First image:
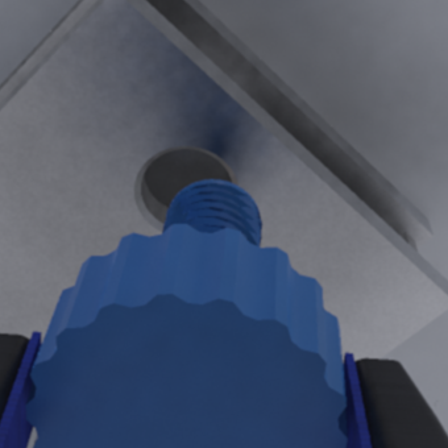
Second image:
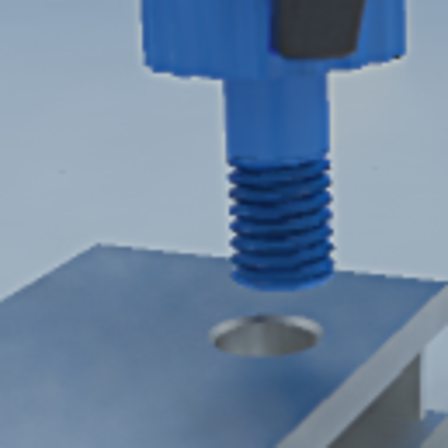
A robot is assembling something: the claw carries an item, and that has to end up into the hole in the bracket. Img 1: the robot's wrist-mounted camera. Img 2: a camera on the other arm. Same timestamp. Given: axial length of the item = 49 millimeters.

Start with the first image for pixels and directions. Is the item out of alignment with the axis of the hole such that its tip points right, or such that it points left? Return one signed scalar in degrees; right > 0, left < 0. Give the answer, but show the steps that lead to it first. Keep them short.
Tip at (214, 219)
30 mm back along its center line: (199, 329)
If it were straight, that would be at (208, 331)
The difference has a component of 9.4 px left
At about 7.34 px/mm, that's 9.4 / 7.34 = 1.3 mm
Its back end leans asin(1.3 / 30) = 2° that way, so its tip points right
So: 2
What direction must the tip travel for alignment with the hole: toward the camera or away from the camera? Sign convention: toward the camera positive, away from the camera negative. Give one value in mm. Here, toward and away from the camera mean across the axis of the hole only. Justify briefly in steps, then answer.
The first image: tip at (214, 219), hole at (186, 193)
The second image: tip at (283, 277), hole at (266, 334)
Let g be the gap along the axis, d the offset away from the first image's camera, and s the offset to the right in the first image
s ≈ 5.1 mm
In the first image it looks 3.7 mm out along the axis: 0.49 g + 0.87 d - 0.03 s = 3.7
In the second image it looks 8.6 mm out along the axis: 0.93 g - 0.09 d - 0.35 s = 8.6
Solving: g = 11.0 mm, d = -1.8 mm
So: -1.8
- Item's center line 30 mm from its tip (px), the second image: (275, 83)
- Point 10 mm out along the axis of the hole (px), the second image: (263, 275)
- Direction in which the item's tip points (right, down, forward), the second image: [0.08, 0.96, 0.28]
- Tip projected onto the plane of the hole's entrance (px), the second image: (285, 344)
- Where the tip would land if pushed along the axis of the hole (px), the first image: (216, 187)
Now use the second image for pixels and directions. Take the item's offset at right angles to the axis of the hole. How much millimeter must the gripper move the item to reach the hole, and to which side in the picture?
2.9 mm to the left
